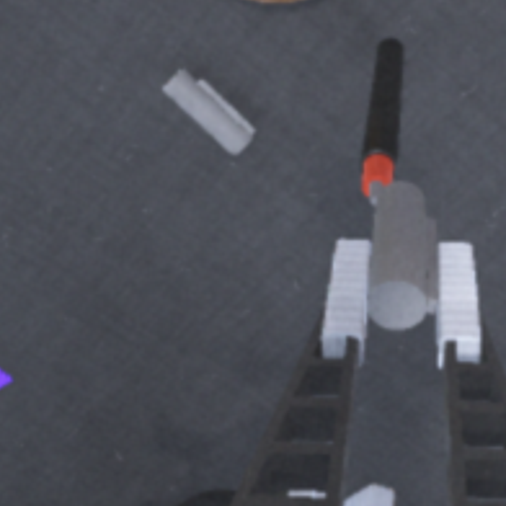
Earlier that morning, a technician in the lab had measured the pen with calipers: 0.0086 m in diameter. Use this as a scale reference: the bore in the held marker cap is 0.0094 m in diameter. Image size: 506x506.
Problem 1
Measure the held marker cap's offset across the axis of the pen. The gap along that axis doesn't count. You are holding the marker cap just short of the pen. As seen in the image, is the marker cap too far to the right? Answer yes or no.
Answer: Yes
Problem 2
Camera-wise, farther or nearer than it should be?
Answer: Nearer
